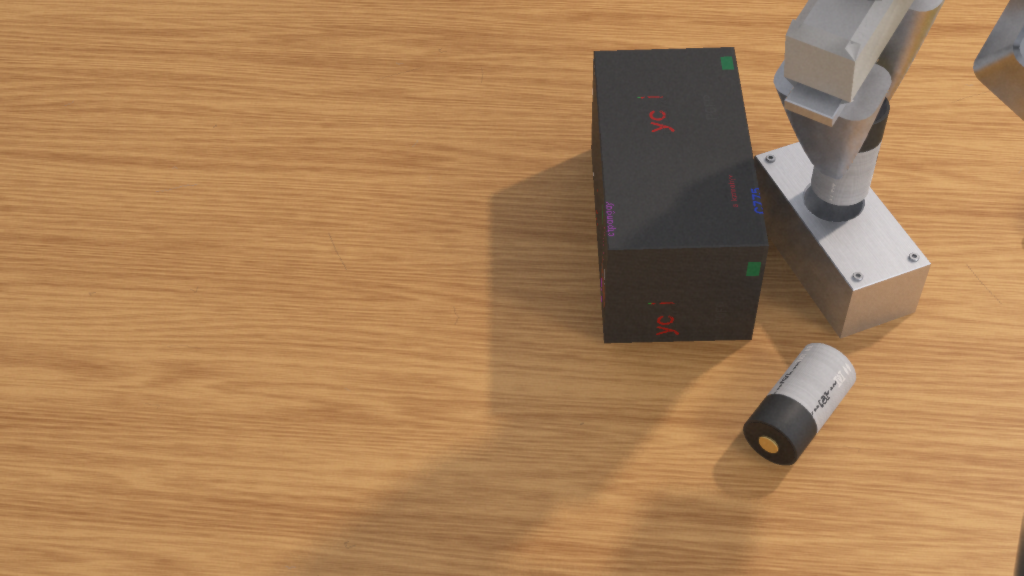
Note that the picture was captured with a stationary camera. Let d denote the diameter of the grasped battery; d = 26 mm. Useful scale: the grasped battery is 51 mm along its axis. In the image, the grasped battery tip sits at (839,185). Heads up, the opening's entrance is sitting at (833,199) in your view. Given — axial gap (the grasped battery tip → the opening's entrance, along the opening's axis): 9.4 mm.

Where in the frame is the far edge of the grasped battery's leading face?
(844,165)
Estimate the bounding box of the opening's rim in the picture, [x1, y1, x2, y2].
[804, 178, 862, 220]
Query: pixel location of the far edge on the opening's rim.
(838,179)
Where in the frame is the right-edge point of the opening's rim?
(862,205)
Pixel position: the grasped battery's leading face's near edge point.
(835,205)
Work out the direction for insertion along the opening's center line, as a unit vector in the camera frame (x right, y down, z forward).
[0.03, 0.63, 0.77]
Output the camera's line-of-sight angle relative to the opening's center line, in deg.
44°
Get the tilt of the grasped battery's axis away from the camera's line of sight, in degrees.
45°
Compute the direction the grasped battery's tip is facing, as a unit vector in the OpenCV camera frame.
[0.03, 0.63, 0.77]
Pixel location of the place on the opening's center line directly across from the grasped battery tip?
(836,185)
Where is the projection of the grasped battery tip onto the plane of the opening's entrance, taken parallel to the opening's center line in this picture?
(836,199)
